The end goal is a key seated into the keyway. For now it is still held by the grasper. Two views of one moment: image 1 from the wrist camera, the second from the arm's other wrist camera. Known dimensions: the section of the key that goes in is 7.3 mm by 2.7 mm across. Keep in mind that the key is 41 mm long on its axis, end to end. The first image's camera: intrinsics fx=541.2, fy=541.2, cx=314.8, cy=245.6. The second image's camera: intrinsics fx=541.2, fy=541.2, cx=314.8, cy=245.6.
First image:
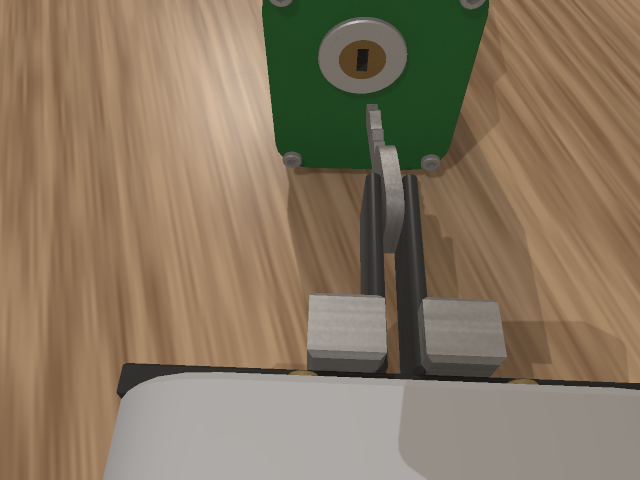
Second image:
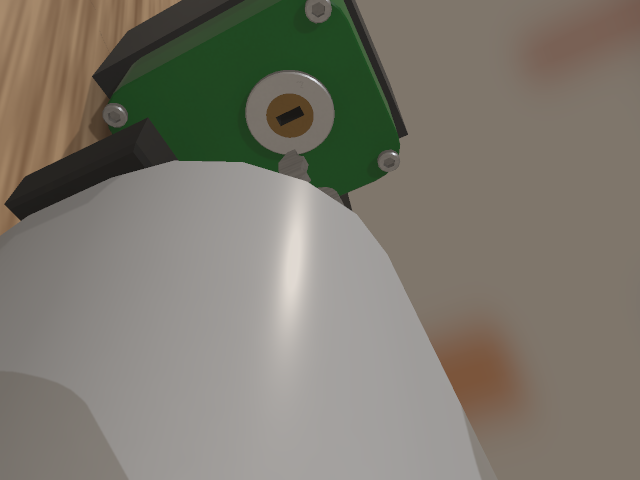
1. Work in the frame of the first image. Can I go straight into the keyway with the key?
Not yet. Swing the key's back end 5° to the left, pivoting on its tip. Move the key 2 mm to the left. Then guide it straight in.
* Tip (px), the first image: (371, 107)
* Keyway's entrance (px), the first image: (362, 60)
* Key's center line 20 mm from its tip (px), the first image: (380, 165)
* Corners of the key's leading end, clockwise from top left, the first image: (366, 104), (377, 103), (376, 110), (366, 110)
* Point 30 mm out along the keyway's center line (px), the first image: (363, 139)
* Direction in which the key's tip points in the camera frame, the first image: [-0.05, -0.84, 0.53]
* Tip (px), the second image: (293, 154)
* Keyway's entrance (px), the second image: (290, 116)
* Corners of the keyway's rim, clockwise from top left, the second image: (275, 117), (299, 105), (304, 114), (280, 126)
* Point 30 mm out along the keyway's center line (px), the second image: (289, 171)
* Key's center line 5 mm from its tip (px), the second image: (294, 166)
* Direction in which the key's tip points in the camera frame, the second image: [-0.06, -0.68, 0.73]
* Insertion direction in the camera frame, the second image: [-0.03, -0.62, 0.78]
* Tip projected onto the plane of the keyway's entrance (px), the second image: (293, 122)
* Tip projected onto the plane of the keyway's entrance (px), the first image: (370, 60)
